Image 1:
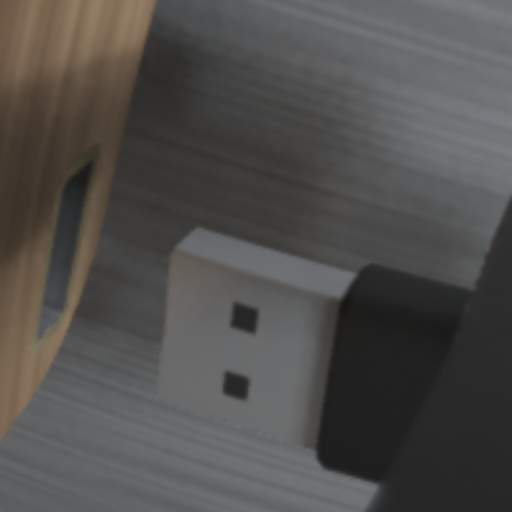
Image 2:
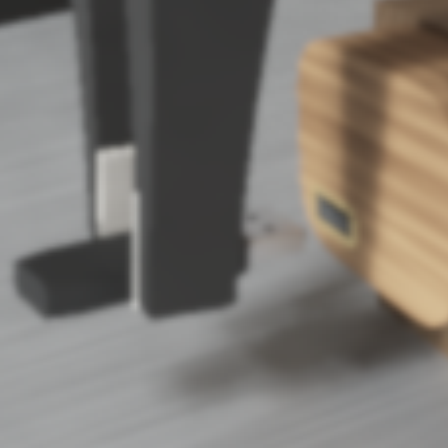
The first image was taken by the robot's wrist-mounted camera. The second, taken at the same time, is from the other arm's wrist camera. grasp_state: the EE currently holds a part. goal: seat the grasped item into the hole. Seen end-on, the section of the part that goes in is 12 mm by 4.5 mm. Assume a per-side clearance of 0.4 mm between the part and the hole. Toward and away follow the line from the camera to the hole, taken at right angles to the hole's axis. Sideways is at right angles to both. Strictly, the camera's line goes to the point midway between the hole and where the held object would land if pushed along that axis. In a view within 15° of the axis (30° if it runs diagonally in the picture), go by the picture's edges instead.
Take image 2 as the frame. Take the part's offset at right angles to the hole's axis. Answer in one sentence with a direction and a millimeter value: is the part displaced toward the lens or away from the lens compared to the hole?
It is displaced 2.5 mm away from the lens.
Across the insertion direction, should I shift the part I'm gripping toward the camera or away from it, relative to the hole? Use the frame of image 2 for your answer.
I should shift it toward the camera.
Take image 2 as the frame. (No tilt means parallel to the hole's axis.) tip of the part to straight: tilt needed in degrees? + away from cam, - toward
-8°
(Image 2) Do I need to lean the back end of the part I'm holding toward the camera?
No.
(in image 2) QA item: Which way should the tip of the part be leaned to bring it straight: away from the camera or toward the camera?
The tip should be leaned 8° toward the camera.
